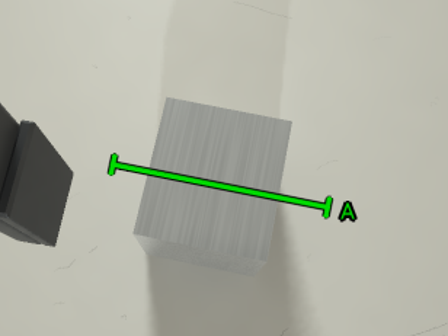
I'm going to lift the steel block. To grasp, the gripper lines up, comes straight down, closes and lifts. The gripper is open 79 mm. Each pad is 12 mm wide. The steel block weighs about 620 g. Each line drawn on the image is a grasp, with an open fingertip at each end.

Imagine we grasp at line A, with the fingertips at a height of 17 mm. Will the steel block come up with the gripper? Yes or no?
Yes
